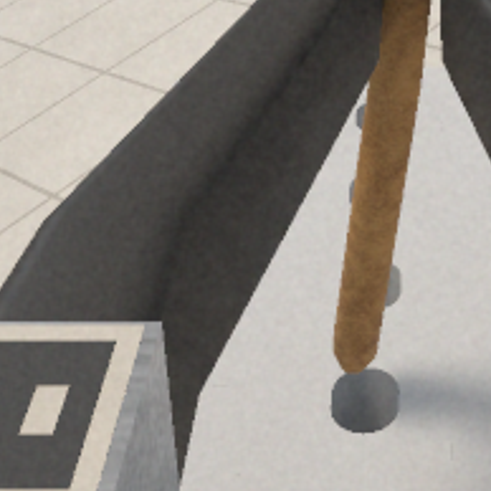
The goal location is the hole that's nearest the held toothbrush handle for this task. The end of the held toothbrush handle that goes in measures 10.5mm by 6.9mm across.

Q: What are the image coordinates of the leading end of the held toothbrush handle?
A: (352, 357)

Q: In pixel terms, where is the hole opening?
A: (365, 399)

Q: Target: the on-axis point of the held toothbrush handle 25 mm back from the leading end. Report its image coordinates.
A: (370, 239)

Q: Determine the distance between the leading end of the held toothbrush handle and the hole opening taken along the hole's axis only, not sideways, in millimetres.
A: 7.8

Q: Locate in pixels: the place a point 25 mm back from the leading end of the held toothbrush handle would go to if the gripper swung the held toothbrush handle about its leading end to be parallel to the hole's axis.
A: (348, 225)

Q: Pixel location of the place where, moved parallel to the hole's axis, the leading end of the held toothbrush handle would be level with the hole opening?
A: (353, 396)

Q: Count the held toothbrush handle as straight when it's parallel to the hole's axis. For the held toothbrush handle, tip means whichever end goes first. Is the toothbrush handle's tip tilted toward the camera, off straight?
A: No.

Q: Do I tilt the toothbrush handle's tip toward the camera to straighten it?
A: Yes.

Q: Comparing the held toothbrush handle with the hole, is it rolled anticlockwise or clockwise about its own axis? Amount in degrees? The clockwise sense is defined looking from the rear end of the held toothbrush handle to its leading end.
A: 0.3° clockwise

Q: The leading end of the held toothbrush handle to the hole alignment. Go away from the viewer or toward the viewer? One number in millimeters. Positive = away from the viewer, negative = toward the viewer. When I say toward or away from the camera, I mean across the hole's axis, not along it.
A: -0.8

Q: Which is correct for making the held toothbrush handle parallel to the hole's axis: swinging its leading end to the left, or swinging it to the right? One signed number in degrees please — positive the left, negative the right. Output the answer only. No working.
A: -7.3

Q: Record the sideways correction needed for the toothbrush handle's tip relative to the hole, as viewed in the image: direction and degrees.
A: Right, 7.3°
